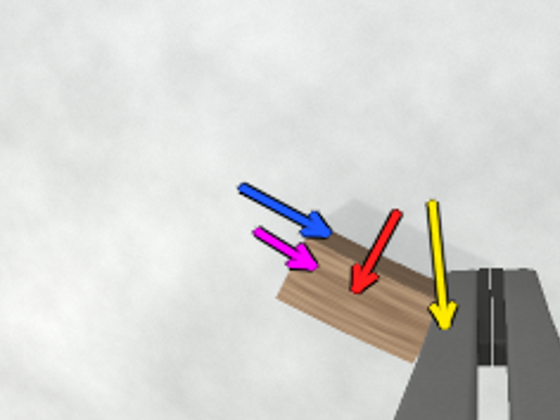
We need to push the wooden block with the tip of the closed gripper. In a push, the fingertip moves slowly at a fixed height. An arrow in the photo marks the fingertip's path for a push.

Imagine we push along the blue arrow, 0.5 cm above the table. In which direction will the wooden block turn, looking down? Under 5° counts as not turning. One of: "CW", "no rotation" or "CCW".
CW
